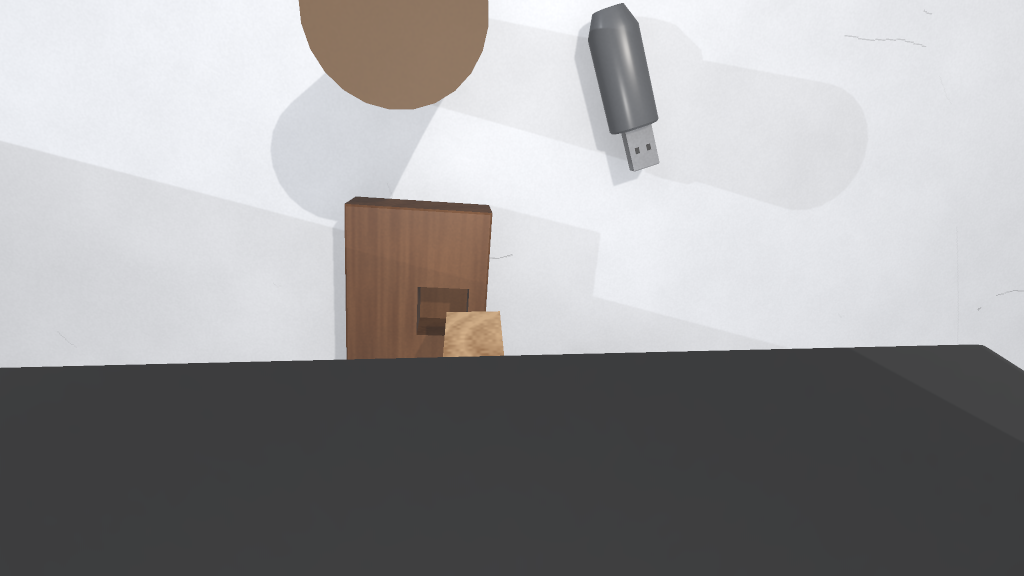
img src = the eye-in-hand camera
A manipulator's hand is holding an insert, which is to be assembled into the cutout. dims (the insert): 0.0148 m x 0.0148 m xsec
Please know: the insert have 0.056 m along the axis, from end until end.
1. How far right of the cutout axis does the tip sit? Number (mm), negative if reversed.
9.0
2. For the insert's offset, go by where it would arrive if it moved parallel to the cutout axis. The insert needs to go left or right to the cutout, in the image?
Left
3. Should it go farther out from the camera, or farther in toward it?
Farther in toward the camera, 3.7 mm.
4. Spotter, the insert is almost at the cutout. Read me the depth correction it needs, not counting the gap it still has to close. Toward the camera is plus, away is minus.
+3.7 mm
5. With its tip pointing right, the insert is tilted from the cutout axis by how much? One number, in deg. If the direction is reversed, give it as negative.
1
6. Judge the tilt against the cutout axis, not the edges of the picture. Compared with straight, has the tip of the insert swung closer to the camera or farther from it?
closer
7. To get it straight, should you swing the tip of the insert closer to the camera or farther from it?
farther
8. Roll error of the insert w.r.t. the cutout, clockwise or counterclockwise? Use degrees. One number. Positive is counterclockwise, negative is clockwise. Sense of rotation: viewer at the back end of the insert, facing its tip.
4
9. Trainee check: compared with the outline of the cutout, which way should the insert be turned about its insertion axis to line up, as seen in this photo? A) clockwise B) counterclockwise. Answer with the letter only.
A
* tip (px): (473, 334)
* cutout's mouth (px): (442, 312)
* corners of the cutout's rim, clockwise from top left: (417, 286), (469, 289), (466, 336), (416, 334)
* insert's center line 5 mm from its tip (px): (473, 343)
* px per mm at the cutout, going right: 3.4
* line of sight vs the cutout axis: 19°
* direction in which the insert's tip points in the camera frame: [-0.06, -0.46, 0.89]
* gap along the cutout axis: 8.8 mm
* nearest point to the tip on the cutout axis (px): (441, 322)
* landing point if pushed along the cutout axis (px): (472, 323)
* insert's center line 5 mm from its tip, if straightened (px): (474, 340)
